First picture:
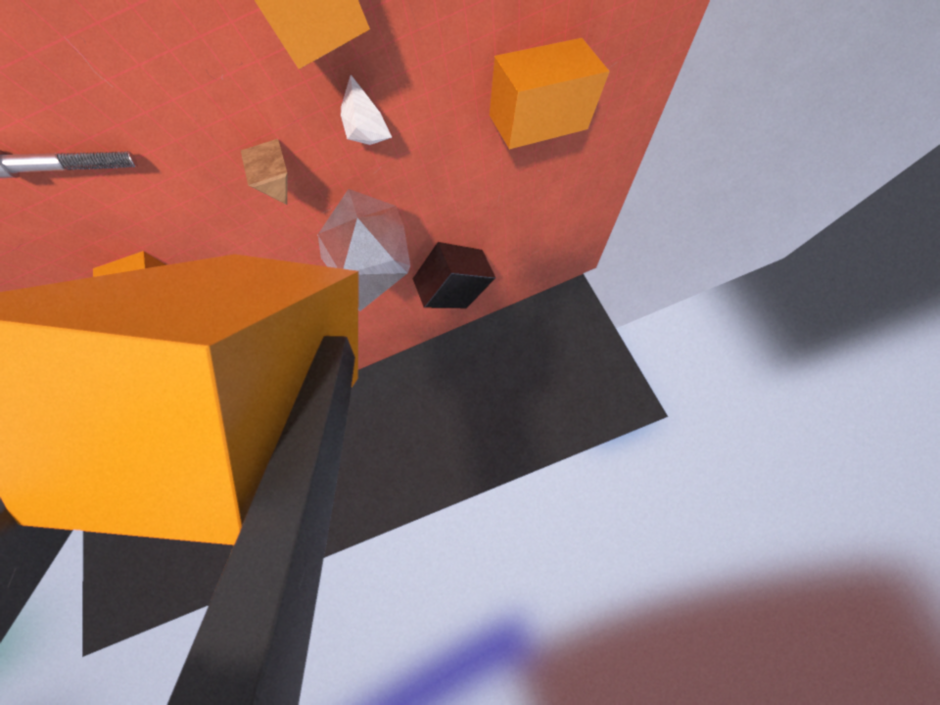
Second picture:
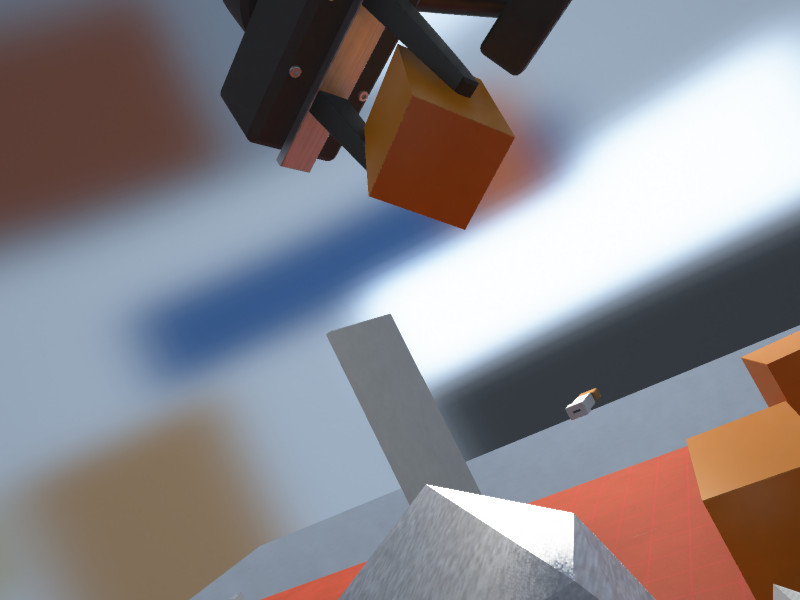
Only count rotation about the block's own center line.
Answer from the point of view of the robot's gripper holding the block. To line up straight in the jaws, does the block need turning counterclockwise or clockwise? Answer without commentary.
counterclockwise
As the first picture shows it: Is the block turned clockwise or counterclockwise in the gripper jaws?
clockwise
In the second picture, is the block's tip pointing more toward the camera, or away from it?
toward
